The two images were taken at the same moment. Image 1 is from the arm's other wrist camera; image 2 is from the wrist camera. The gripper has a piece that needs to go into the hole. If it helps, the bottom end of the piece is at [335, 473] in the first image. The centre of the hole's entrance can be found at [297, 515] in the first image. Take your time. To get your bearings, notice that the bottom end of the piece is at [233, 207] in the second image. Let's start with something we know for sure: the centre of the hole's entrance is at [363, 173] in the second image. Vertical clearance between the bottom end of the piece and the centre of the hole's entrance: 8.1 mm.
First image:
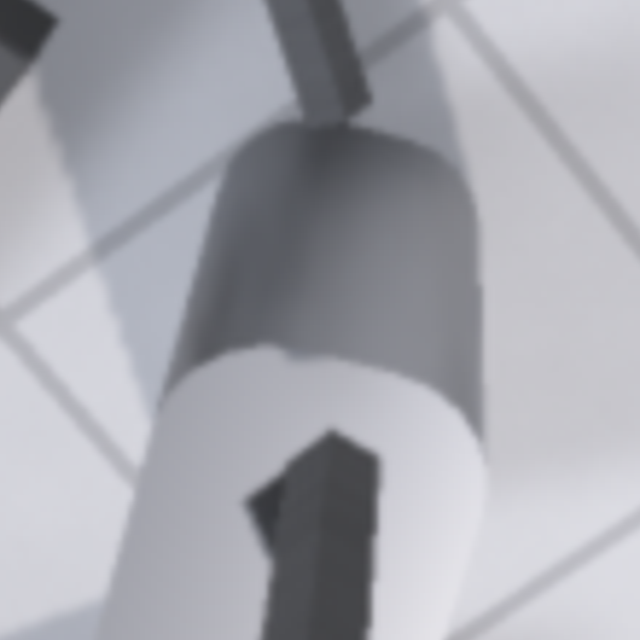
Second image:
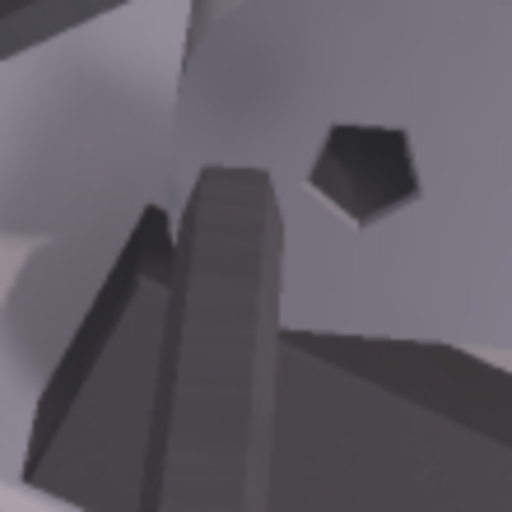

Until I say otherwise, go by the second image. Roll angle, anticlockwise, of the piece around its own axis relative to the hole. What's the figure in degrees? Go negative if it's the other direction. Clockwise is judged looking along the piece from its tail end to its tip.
1
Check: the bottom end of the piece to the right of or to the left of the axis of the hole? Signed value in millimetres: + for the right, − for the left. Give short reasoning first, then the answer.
Tip at [233, 207], hole at [363, 173]
Gap along the axis ≈ 8.1 mm
Pushed straight in, it lands at [239, 146]
Its miss has a component of 125.8 px to the left
Scale that way ≈ 14.75 px/mm
Offset = 125.8 / 14.75 = 8.5 mm
Final answer: -8.5
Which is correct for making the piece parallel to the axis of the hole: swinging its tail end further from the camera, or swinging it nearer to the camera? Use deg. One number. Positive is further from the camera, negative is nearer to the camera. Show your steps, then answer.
Tip at [233, 207]
30 mm back along its center line: [203, 505]
If it were straight, that would be at [203, 505]
The difference has a component of 0.0 px further from the camera
At about 16.91 px/mm, that's 0.0 / 16.91 = 0.0 mm
Its tail end leans asin(0.0 / 30) = 0° that way
Final answer: 0
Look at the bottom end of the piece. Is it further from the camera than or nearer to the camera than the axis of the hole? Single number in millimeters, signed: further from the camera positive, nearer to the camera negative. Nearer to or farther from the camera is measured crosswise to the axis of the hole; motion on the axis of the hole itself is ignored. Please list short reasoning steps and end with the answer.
The second image: tip at [233, 207], hole at [363, 173]
The first image: tip at [335, 473], hole at [297, 515]
Let g be the gap along the axis, d the offset away from the second image's camera, and s the offset to the right in the second image
s ≈ -8.5 mm
In the second image it looks 2.1 mm out along the axis: 0.48 g + 0.87 d + 0.05 s = 2.1
In the first image it looks 2.3 mm across the axis (right is positive): -1.0 d - 0.08 s = 2.3
Solving: g = 8.2 mm, d = -1.6 mm
Final answer: -1.6
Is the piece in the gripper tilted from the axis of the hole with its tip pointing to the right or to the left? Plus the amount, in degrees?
0°
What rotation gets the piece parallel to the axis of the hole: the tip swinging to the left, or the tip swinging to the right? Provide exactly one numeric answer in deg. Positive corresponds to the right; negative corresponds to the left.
0
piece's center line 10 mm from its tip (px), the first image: [327, 551]
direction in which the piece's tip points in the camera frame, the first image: [-0.01, -0.22, 0.98]
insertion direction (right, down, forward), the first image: [-0.01, -0.22, 0.98]
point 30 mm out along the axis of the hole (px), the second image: [364, 443]
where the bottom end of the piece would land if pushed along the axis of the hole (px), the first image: [341, 418]
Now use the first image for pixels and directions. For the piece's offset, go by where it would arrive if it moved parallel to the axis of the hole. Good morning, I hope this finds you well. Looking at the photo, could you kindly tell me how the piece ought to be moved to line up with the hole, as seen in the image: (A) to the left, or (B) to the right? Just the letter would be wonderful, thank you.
A
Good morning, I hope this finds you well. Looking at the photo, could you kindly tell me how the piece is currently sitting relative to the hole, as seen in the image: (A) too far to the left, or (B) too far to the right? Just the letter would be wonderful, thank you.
B
